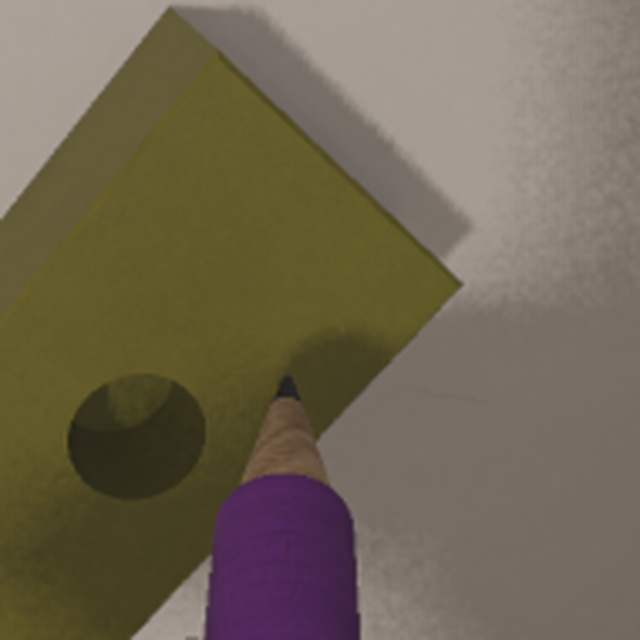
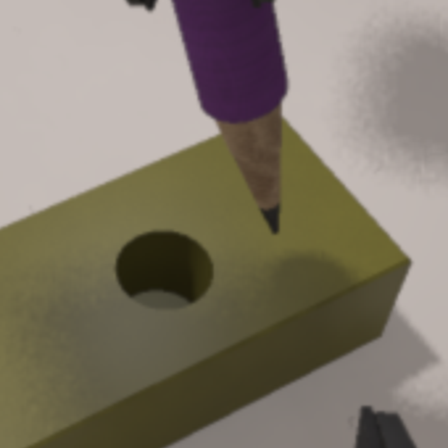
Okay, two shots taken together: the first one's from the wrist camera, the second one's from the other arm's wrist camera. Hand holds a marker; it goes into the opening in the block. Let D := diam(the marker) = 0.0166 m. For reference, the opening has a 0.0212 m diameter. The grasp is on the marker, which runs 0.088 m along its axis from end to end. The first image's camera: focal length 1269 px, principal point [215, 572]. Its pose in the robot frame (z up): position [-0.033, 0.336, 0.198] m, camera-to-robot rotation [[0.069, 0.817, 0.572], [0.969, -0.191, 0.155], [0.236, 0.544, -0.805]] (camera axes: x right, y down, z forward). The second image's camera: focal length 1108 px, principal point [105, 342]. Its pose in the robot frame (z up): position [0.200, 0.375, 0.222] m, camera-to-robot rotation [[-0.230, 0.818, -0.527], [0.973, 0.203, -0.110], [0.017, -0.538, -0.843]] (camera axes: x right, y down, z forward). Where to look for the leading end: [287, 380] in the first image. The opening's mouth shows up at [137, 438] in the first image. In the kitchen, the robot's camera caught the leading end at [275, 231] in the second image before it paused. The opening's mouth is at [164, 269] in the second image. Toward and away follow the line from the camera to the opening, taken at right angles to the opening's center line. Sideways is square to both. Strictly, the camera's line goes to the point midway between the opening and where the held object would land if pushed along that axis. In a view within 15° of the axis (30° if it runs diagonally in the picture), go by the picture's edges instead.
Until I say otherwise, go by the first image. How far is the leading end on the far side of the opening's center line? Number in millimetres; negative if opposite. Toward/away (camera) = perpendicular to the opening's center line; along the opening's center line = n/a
-1.3

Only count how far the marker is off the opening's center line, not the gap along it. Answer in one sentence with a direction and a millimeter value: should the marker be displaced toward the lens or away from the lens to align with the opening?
It should be displaced 1.3 mm away from the lens.

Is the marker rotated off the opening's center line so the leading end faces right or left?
right

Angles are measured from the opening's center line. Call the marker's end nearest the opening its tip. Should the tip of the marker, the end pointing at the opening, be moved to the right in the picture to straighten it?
No

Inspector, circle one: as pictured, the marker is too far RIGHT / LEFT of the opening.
Right

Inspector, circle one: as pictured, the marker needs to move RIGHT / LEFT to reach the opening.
Left
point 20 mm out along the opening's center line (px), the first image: [164, 505]
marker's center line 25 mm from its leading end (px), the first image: [285, 469]
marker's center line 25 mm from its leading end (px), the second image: [256, 147]
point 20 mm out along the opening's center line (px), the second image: [170, 209]
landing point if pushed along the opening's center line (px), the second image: [270, 254]
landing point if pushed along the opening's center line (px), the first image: [272, 357]

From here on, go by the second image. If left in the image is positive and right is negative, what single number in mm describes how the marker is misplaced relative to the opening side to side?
-21.8 mm

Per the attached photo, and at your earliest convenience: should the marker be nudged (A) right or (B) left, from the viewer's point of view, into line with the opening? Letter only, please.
B
